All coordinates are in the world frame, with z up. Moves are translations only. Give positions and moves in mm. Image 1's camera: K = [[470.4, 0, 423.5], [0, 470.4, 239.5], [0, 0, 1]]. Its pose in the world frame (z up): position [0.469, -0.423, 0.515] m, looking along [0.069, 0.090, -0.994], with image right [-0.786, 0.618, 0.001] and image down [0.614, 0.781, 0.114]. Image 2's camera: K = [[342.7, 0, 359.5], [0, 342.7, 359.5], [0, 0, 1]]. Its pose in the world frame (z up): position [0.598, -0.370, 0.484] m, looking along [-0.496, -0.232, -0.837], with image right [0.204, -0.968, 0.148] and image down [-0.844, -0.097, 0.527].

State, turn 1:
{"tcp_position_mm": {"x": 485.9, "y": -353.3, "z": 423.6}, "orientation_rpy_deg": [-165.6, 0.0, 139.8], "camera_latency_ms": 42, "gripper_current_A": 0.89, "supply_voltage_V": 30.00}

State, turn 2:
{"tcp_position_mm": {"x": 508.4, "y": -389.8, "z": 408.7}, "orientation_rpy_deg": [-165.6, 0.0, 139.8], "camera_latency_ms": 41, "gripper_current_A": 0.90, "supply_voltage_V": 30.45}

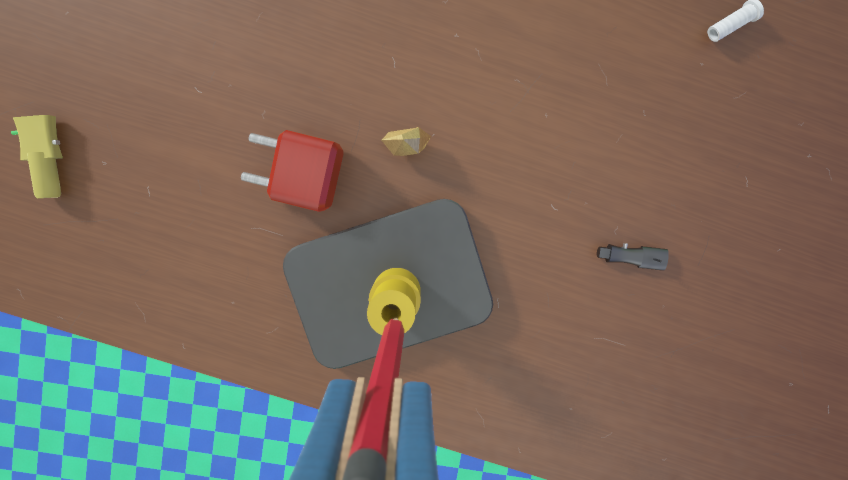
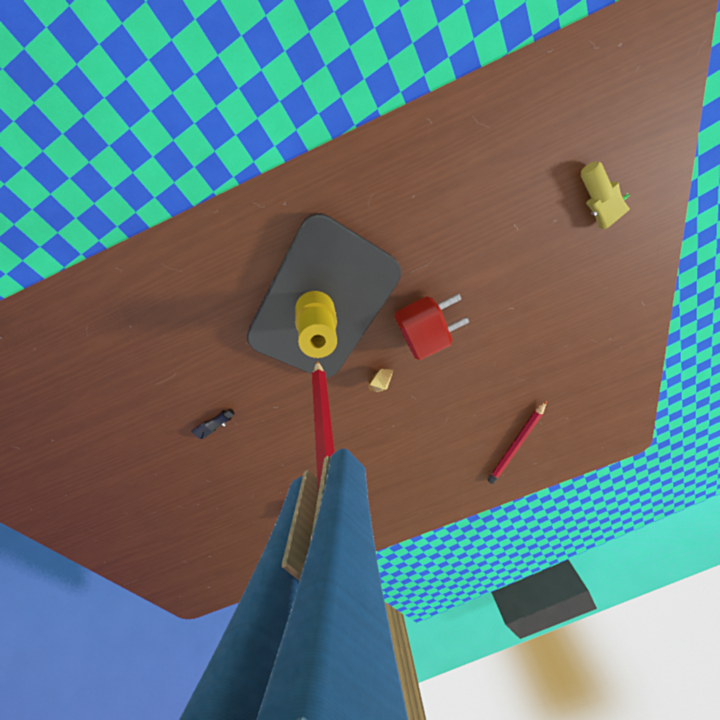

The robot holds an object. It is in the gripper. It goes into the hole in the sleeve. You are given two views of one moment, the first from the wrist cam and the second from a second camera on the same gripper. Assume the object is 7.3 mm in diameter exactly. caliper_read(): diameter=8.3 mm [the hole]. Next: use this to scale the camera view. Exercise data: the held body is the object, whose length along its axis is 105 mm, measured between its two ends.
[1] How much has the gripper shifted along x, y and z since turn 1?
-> {"x": 22.5, "y": -36.5, "z": -14.9}
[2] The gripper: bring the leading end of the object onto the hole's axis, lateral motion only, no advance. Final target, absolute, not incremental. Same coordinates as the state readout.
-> {"x": 512.0, "y": -390.2, "z": 408.7}
